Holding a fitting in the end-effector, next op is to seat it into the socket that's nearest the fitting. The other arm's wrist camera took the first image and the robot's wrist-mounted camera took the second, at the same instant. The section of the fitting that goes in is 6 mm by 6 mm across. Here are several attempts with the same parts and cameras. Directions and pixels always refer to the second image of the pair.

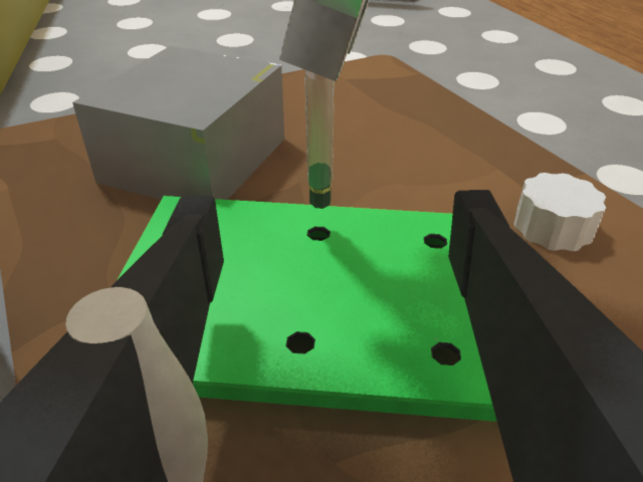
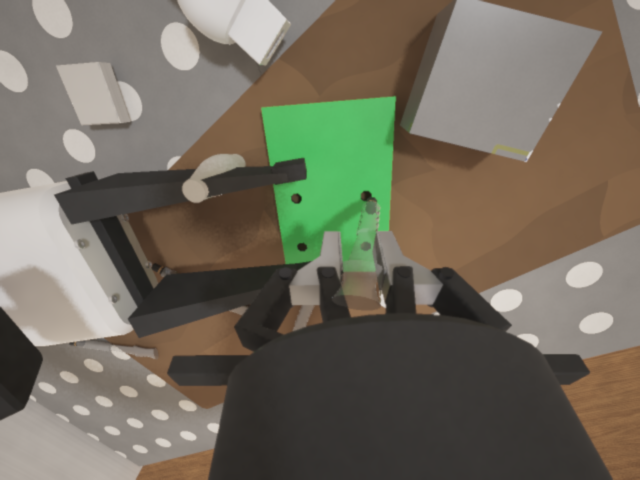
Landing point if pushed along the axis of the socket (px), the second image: [371, 196]
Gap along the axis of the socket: 9.4 mm

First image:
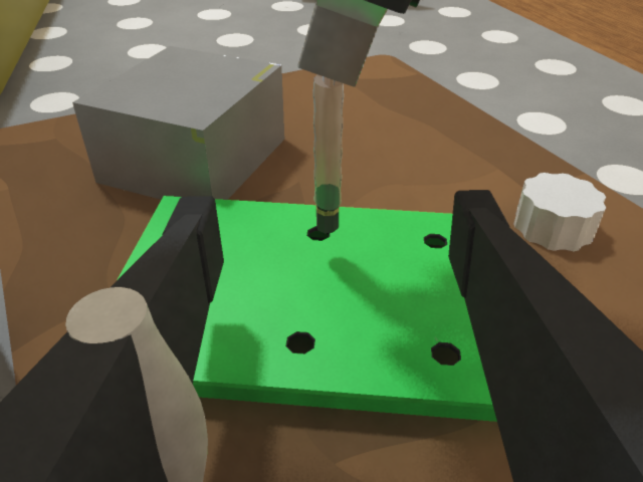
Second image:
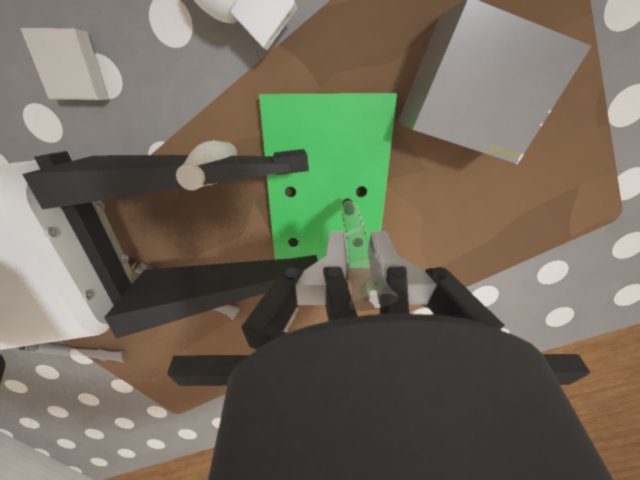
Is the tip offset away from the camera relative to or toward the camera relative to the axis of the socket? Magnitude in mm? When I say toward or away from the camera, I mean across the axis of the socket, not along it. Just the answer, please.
0.3 mm away
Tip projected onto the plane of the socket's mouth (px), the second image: [346, 197]
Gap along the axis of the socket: 9.7 mm

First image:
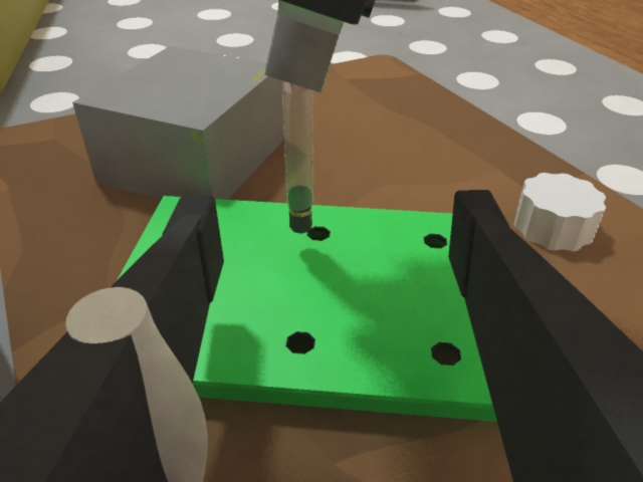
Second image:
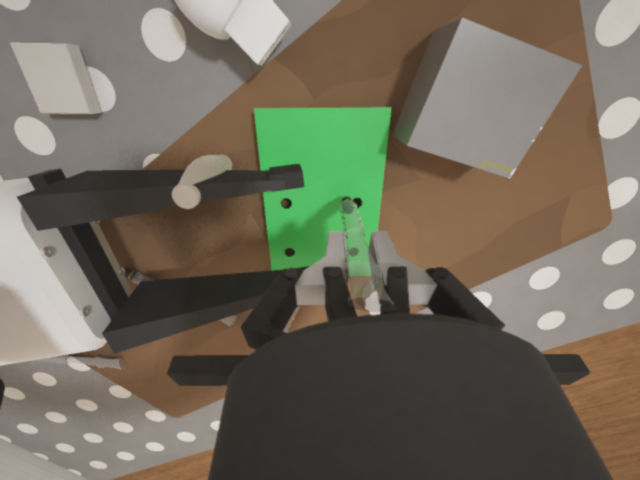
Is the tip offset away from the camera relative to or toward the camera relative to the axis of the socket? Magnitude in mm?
6.3 mm toward
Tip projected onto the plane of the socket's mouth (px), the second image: [345, 196]
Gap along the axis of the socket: 7.4 mm
